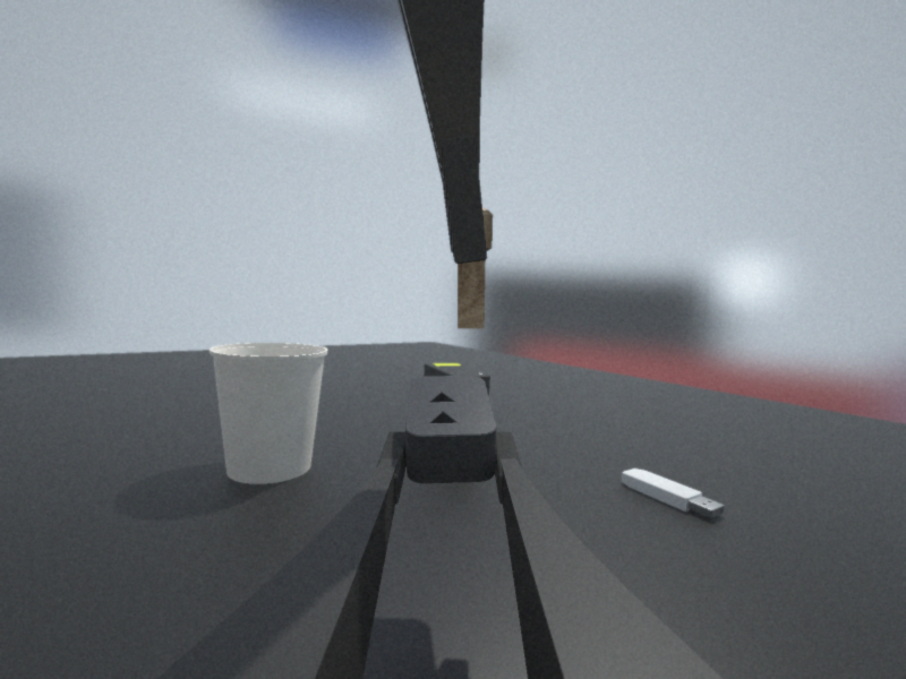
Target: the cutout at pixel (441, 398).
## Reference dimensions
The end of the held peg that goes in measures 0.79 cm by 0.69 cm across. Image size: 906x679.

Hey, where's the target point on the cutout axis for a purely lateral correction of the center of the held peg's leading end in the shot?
(441, 323)

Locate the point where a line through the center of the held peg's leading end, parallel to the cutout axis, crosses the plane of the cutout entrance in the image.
(468, 402)

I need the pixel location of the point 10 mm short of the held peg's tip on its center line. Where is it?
(470, 294)

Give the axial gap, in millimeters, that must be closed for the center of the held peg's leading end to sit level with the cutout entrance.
25.6 mm

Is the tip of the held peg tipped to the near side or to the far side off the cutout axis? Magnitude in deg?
0 degrees

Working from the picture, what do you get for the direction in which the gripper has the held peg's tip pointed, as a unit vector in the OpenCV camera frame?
[0.00, 0.94, 0.33]

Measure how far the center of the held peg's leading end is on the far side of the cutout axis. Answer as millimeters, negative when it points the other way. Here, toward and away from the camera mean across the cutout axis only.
-2.5

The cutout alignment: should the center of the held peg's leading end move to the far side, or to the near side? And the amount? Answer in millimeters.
2.5 mm to the far side

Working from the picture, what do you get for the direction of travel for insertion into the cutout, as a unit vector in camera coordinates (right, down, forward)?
[-0.01, 0.94, 0.33]

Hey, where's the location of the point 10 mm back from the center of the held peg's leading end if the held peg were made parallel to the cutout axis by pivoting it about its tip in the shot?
(470, 294)

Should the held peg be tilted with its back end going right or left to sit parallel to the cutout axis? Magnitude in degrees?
1 degree right

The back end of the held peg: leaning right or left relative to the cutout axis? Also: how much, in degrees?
1 degree left
